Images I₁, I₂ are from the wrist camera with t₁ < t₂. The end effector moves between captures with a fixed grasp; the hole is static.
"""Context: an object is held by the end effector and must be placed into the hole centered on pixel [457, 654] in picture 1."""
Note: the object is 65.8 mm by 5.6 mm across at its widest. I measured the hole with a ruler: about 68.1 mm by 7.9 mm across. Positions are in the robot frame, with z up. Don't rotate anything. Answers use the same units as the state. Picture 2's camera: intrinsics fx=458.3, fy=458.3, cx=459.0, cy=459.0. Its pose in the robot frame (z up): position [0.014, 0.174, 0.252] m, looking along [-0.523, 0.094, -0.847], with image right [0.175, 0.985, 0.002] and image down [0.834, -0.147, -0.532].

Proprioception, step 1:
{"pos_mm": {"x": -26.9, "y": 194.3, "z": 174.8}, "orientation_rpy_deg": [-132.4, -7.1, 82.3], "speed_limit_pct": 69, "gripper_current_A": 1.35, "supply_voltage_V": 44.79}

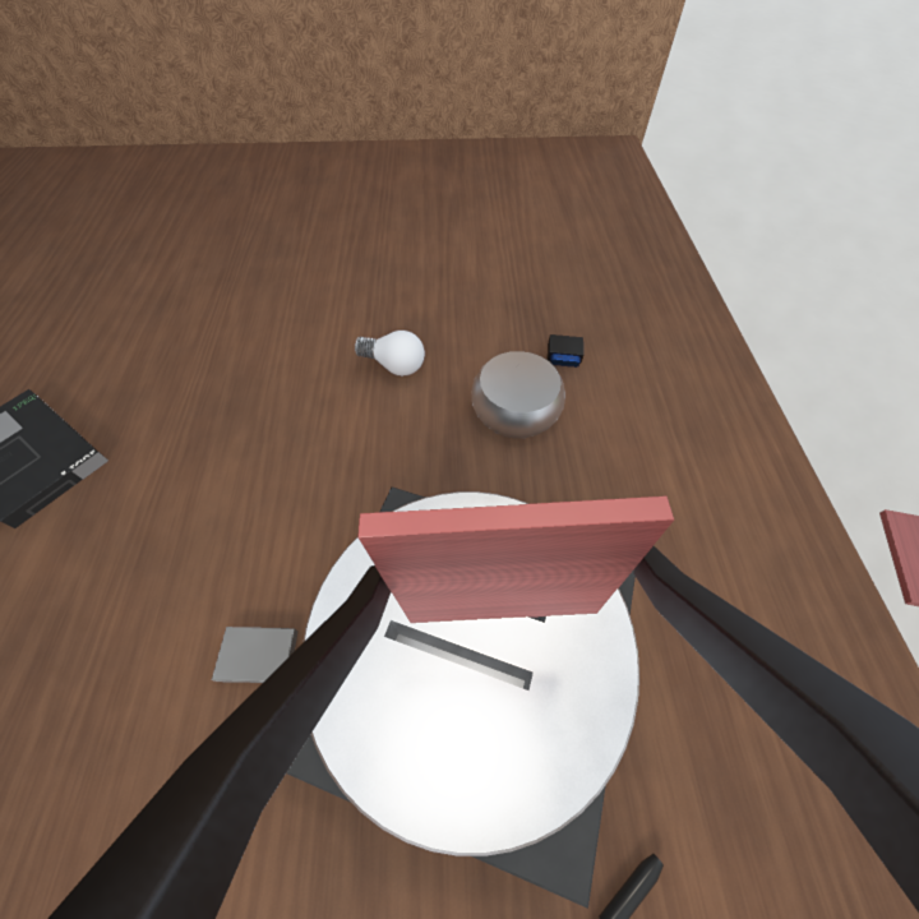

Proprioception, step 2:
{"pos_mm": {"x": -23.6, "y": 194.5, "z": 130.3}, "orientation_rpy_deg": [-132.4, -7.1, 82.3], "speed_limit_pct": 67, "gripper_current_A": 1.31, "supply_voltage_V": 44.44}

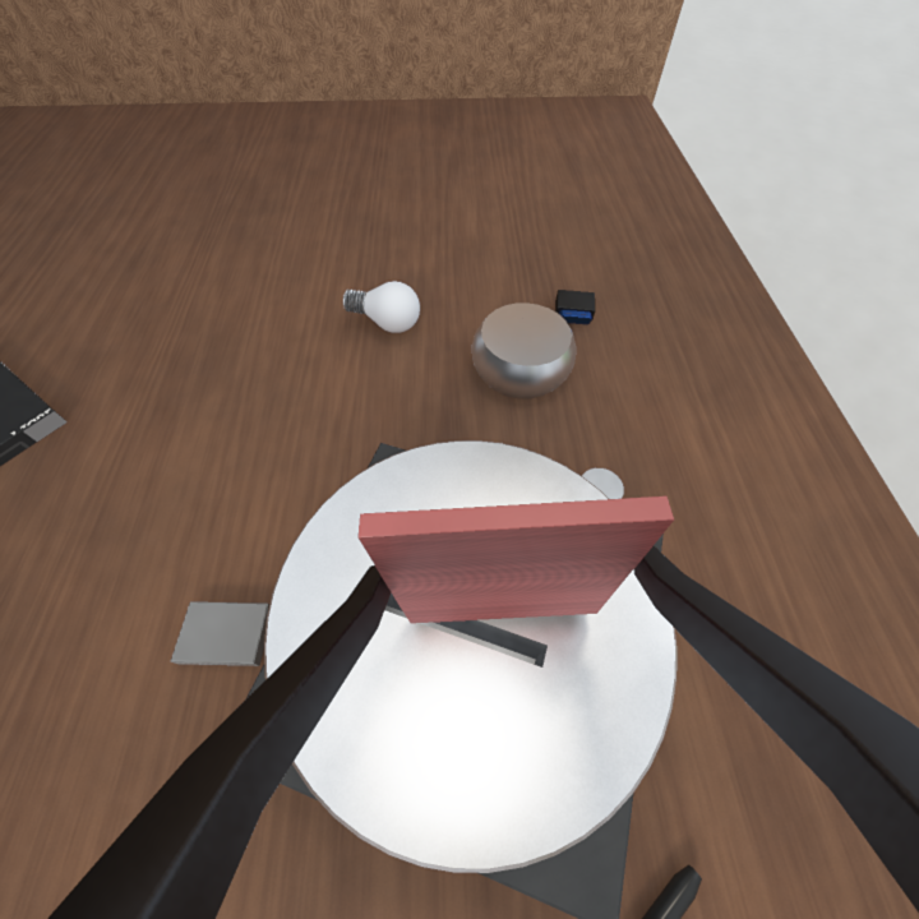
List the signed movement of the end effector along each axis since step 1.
{"x": 3.3, "y": 0.2, "z": -44.5}
